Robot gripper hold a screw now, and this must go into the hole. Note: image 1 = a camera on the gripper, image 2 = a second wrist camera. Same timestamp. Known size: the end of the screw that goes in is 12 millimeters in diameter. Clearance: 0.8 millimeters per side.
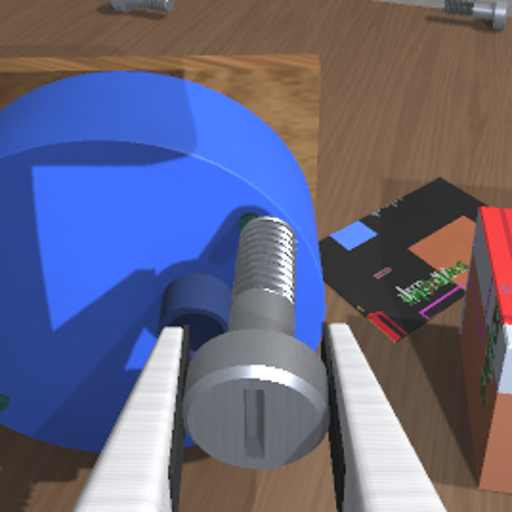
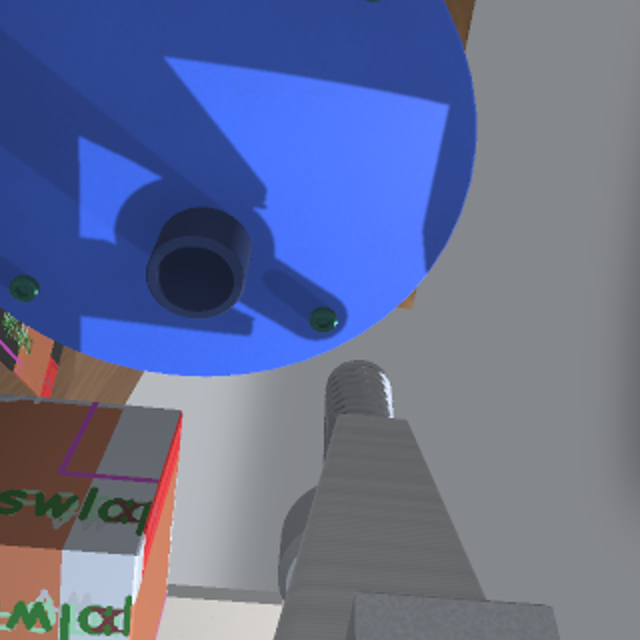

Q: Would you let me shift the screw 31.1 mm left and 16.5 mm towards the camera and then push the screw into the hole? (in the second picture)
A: No. Tilt the screw's tail end 4° away from the camera, pivoting on its leading end. Then make that move, and guide it straight in.
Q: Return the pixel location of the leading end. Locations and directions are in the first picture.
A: x=268, y=237
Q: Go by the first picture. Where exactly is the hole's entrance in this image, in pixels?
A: x=195, y=335
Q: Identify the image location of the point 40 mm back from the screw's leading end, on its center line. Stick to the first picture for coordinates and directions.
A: x=255, y=410
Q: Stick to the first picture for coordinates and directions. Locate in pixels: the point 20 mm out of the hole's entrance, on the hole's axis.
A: x=188, y=413
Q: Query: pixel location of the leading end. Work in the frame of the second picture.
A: x=358, y=385
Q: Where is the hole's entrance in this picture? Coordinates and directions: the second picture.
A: x=195, y=279
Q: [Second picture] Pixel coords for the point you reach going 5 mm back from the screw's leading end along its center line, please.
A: x=358, y=403
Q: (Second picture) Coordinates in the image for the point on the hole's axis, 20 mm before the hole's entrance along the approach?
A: x=172, y=354
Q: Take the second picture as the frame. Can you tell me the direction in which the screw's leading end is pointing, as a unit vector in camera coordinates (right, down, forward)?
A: [-0.03, -0.36, 0.93]
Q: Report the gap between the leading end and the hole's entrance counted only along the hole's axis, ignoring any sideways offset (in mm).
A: 3.6 mm
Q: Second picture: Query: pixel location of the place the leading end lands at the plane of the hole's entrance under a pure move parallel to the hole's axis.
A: x=358, y=372
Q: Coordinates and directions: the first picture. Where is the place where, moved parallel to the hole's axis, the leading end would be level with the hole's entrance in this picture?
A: x=267, y=226
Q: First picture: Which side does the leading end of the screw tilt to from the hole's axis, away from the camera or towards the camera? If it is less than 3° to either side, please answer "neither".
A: neither
